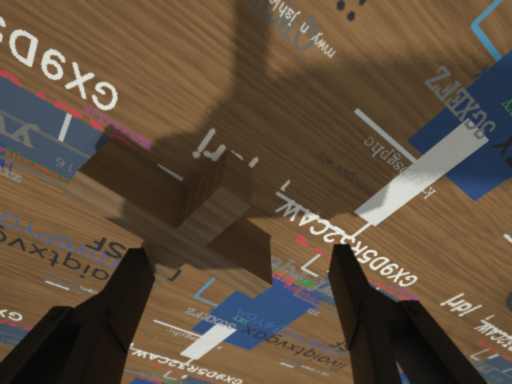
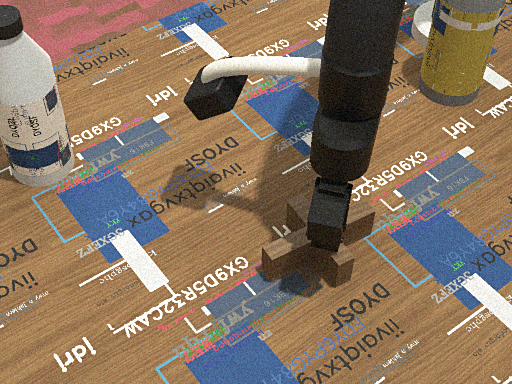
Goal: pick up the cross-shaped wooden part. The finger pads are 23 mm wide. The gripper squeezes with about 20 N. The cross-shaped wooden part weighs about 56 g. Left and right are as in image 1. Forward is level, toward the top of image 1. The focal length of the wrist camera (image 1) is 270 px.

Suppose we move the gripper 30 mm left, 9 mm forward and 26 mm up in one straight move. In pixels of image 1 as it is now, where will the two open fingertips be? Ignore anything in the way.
[46, 301] and [270, 297]

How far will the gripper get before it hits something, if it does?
All the way

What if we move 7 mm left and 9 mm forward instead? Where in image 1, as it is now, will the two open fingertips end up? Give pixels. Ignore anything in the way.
[131, 250] and [319, 247]

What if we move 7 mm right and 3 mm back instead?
[166, 268] and [343, 265]

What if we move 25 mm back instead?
[160, 294] and [323, 291]
